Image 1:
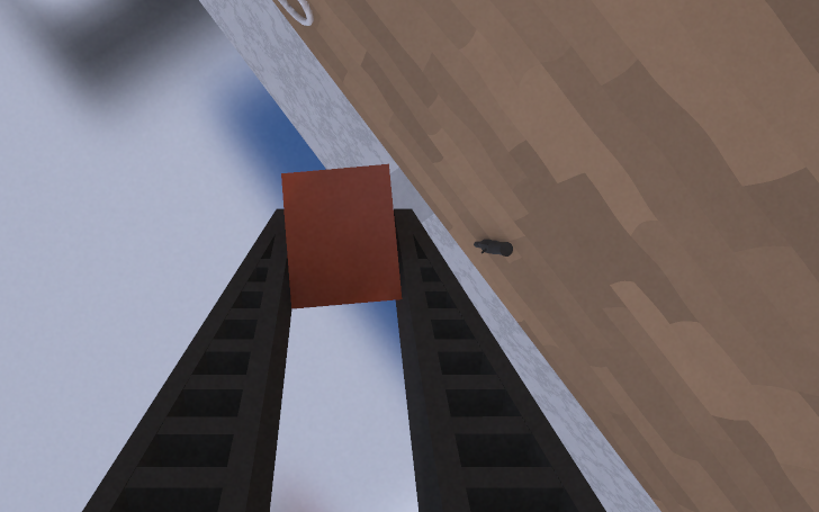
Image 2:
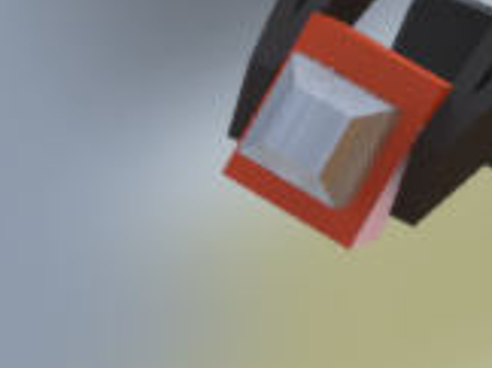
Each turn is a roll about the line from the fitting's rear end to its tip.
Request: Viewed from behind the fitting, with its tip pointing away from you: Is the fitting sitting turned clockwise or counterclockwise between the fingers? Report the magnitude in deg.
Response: counterclockwise, 5°
